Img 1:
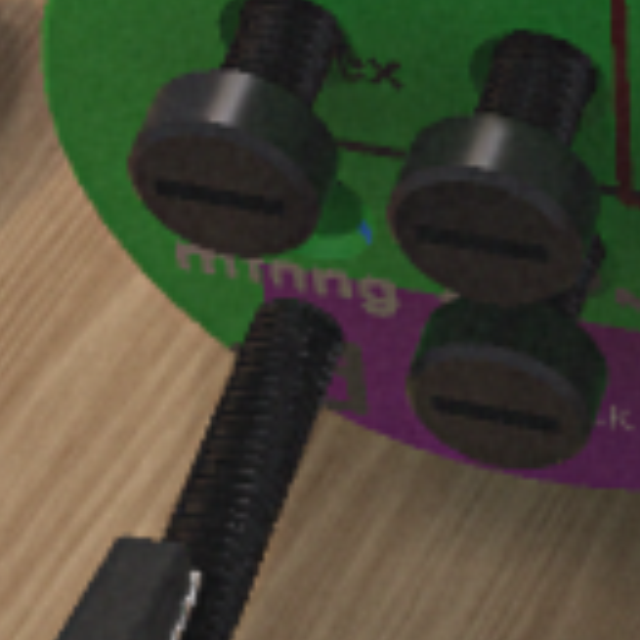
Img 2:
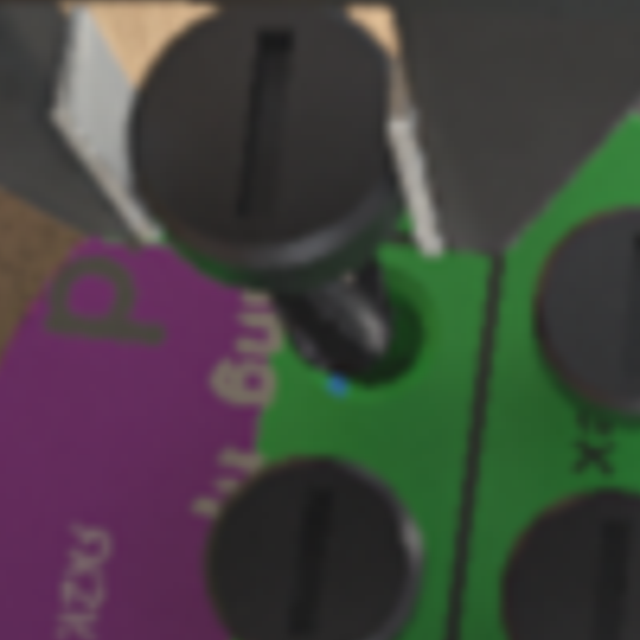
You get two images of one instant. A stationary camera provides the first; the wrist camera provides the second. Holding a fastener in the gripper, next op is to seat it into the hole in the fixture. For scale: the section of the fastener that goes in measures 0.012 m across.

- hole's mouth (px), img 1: (310, 213)
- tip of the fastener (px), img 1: (300, 327)
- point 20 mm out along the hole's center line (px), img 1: (260, 335)
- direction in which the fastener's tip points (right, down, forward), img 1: [0.27, -0.72, 0.64]
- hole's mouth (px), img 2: (369, 331)
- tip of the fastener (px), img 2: (341, 326)
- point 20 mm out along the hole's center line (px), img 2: (354, 285)
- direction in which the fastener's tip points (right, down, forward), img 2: [-0.05, 0.22, 0.97]
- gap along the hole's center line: 17 mm
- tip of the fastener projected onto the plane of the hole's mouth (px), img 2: (354, 362)
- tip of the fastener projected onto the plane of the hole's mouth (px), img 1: (341, 225)
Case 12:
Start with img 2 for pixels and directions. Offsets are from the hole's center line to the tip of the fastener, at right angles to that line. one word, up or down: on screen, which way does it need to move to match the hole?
up
